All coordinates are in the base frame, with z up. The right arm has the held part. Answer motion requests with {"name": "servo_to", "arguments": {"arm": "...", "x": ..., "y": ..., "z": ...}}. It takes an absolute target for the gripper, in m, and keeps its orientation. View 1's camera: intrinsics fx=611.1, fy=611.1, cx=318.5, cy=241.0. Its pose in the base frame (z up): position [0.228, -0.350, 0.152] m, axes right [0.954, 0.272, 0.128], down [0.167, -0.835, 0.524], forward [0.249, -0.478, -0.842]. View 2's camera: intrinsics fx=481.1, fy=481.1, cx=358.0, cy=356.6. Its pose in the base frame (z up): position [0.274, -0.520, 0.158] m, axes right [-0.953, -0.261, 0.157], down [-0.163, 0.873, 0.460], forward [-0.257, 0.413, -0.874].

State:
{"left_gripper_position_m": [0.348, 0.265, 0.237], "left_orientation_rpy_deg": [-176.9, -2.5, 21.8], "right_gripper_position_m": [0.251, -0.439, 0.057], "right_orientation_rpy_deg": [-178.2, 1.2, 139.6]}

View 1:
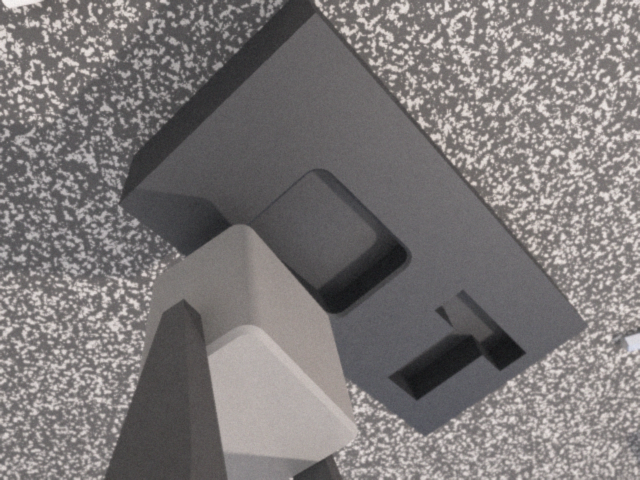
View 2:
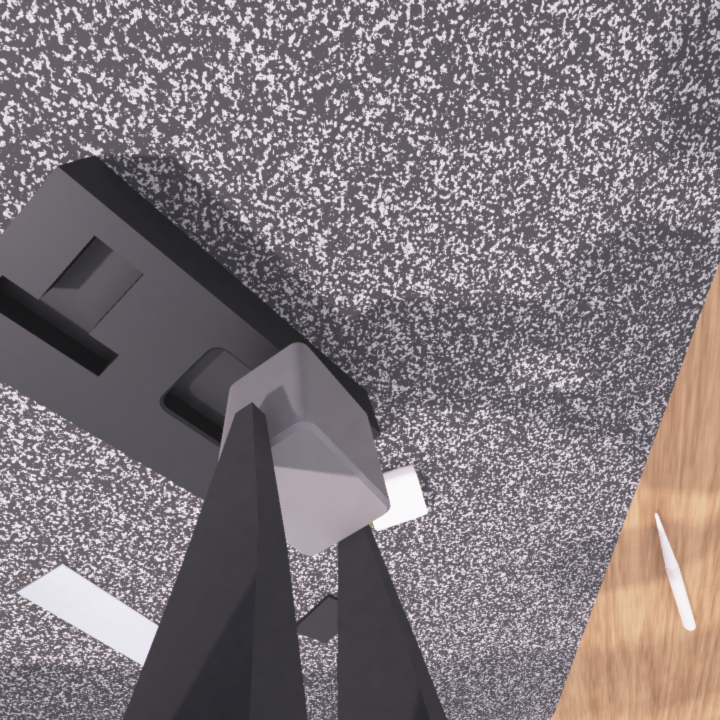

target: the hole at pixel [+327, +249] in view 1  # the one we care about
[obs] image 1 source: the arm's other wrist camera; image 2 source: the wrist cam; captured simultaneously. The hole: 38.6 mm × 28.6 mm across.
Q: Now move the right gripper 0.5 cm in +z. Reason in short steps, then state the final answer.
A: Now at [0.251, -0.439, 0.057]
Move by [0.000, 0.000, 0.005]
x: 0.251 + 0.000 = 0.251
y: -0.439 + 0.000 = -0.439
z: 0.057 + 0.005 = 0.062
Answer: {"name": "servo_to", "arguments": {"arm": "right", "x": 0.251, "y": -0.439, "z": 0.062}}

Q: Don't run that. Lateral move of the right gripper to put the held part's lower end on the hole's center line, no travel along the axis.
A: {"name": "servo_to", "arguments": {"arm": "right", "x": 0.270, "y": -0.427, "z": 0.057}}

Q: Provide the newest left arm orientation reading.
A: [-176.9, -2.5, 21.8]
